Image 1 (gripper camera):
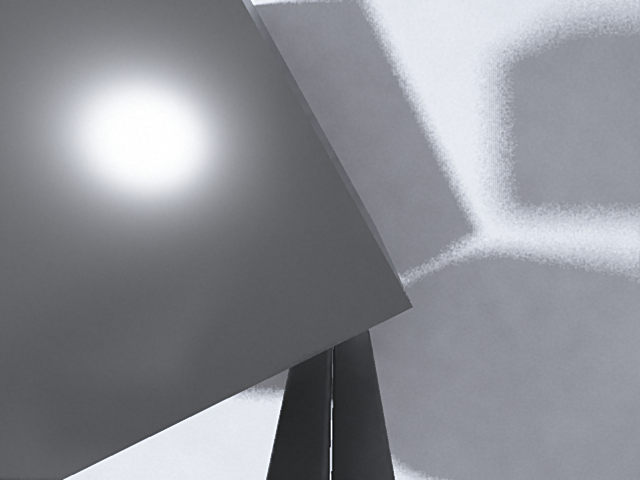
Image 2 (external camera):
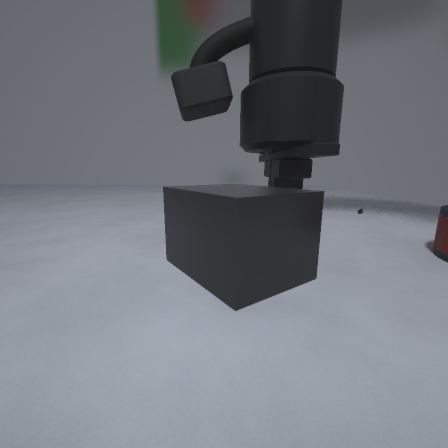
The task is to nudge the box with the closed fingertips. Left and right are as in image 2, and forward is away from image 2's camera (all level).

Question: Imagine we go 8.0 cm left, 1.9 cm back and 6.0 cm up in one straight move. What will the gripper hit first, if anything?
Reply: The box
